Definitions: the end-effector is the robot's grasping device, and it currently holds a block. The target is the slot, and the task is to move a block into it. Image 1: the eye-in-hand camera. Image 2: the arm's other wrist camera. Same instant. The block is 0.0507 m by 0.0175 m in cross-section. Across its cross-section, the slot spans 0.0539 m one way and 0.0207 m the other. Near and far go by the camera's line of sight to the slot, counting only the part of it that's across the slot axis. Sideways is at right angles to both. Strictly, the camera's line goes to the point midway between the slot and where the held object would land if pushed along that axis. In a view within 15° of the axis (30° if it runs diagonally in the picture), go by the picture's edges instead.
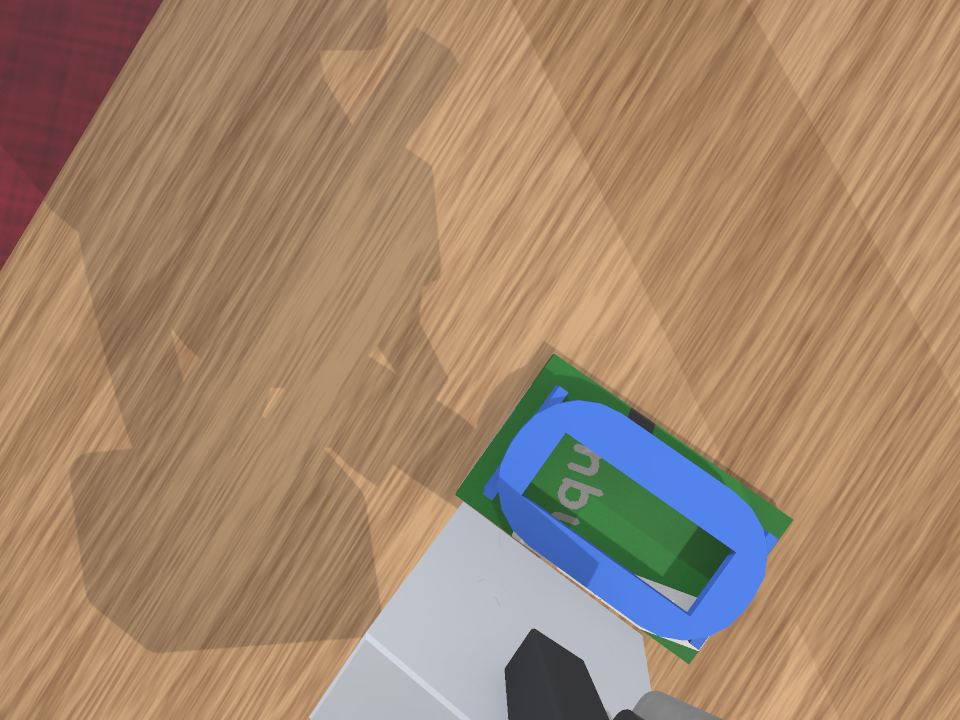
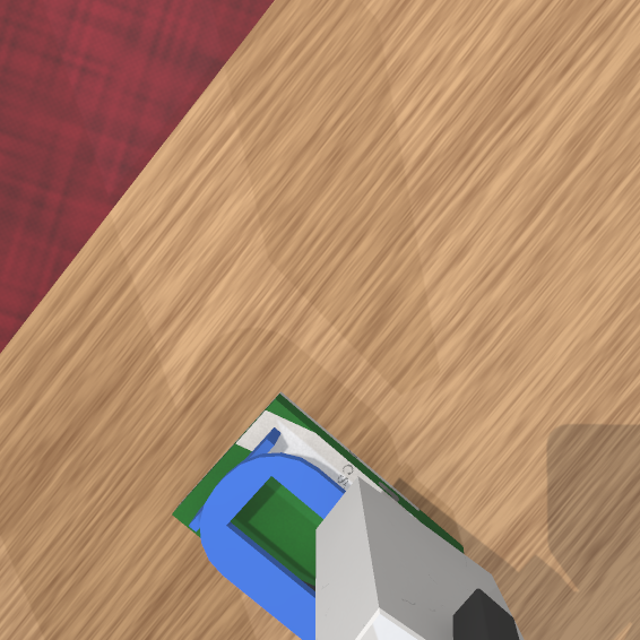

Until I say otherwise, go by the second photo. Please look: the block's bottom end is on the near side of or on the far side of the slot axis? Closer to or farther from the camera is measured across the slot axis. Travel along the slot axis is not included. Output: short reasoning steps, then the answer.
The second photo: leading end at [406, 551], slot at [316, 556]
The first photo: leading end at [529, 591], slot at [627, 523]
Let g be the gap along the axis, d the offset away from the second photo's camera, and s the offset to the right in the second photo
s ≈ 25.9 mm
In the second photo it looks -6.1 mm out along the axis: 0.6 g + 0.79 d - 0.09 s = -6.1
In the first photo it looks -0.4 mm out along the axis: 0.39 g - 0.72 d - 0.58 s = -0.4
Solving: g = 11.9 mm, d = -13.8 mm
So: Near side

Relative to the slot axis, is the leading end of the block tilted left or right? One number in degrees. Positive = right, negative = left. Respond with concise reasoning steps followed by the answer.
Leading end at [406, 551]
20 mm back along its center line: [420, 602]
If it were straight, that would be at [405, 608]
The difference has a component of 14.2 px right
At about 4.09 px/mm, that's 14.2 / 4.09 = 3.5 mm
Its rear end leans asin(3.5 / 20) = 10° that way, so its leading end points left
So: -10

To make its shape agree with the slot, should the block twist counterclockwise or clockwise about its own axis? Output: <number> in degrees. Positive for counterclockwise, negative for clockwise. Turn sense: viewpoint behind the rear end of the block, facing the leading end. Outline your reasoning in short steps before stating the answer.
Across its leading end, its midline runs from [388, 576] to [425, 527]
Matched to the slot, that would run from [387, 576] to [425, 527]
So it's rolled about 1° counterclockwise
So: -1

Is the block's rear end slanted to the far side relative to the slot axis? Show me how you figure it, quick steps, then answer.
Leading end at [406, 551]
20 mm back along its center line: [420, 602]
If it were straight, that would be at [405, 608]
The difference has a component of 6.7 px to the near side
At about 3.9 px/mm, that's 6.7 / 3.9 = 1.7 mm
Its rear end leans asin(1.7 / 20) = 5° that way, so its leading end points to the far side
So: No

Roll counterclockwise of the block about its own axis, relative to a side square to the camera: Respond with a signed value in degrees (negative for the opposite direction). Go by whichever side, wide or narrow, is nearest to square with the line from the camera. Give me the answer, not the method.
35

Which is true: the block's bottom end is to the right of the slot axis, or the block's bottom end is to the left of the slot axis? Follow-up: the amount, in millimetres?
Right, 25.9 mm

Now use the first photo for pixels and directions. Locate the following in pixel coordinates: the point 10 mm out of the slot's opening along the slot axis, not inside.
[637, 537]

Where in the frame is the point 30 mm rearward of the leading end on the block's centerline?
[507, 685]

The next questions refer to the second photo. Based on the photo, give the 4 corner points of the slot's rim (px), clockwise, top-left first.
[271, 475], [405, 587], [360, 635], [226, 525]

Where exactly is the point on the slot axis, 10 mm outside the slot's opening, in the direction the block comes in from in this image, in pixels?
[309, 581]

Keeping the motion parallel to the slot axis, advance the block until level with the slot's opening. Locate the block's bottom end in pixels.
[407, 524]

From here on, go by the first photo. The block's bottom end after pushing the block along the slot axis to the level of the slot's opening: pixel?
[527, 570]
